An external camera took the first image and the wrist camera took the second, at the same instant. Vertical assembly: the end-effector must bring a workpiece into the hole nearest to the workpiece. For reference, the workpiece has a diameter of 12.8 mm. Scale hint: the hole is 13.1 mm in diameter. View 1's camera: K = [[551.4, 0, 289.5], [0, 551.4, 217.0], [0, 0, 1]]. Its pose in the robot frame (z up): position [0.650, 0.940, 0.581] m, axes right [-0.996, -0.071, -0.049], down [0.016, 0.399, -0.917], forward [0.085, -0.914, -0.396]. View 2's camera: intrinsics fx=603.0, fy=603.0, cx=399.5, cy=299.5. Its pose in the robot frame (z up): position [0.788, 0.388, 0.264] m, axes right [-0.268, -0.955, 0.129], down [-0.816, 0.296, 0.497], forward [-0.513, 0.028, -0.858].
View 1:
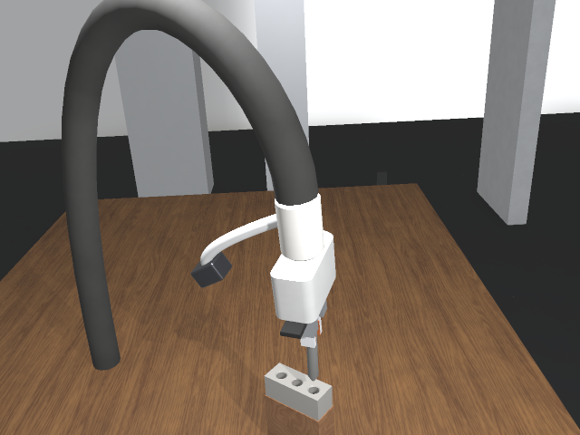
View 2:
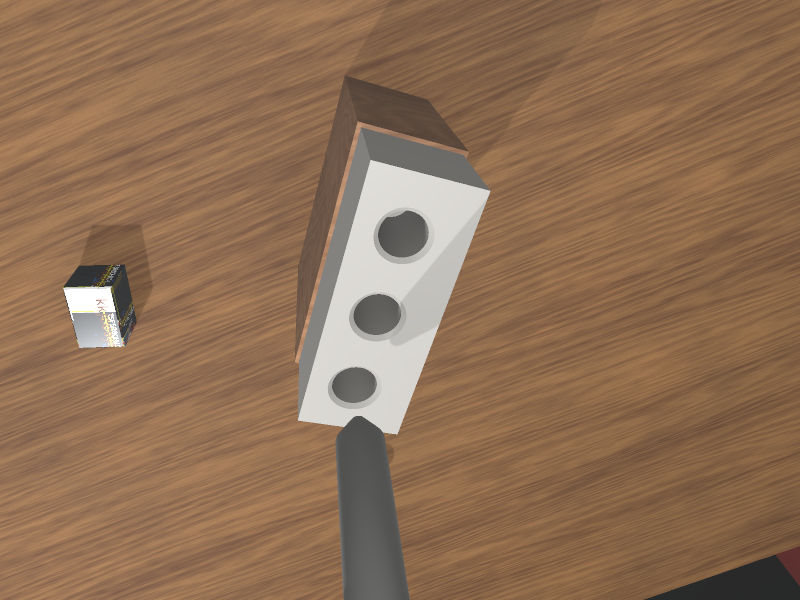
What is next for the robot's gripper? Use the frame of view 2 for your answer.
It's lined up and straight, so guide it straight in.
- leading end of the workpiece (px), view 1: [313, 380]
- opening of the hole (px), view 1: [313, 389]
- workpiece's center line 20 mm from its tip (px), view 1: [312, 366]
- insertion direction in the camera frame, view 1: [0.05, 0.92, 0.40]
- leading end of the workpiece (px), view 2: [358, 421]
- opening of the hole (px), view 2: [354, 388]
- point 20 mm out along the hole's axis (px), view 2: [359, 435]
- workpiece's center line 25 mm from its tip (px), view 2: [365, 493]
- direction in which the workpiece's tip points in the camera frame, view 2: [-0.13, -0.50, 0.86]
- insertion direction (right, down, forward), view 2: [-0.13, -0.50, 0.86]
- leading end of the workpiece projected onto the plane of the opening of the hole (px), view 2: [354, 388]
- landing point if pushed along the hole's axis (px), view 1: [313, 389]
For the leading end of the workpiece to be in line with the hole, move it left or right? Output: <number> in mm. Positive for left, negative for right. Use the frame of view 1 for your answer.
0.0
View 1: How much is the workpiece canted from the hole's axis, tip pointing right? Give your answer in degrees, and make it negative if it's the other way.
0
